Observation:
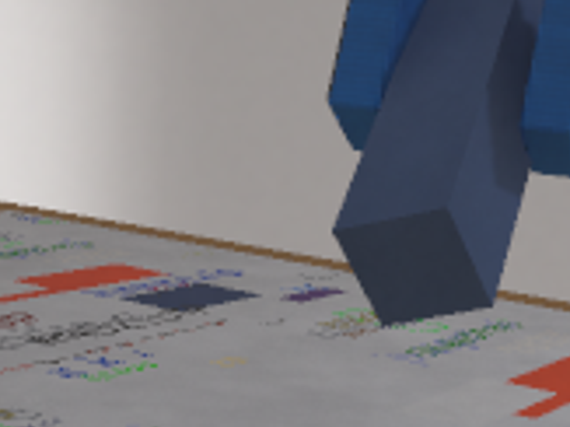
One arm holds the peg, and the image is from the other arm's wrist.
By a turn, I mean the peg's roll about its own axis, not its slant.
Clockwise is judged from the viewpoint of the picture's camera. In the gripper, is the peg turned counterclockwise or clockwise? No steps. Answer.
counterclockwise
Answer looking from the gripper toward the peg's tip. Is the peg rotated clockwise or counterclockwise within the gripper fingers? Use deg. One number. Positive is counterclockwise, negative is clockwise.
-20
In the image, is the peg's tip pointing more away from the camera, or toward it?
toward
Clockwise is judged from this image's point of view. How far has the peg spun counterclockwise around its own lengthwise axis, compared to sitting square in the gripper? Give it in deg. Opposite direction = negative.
20
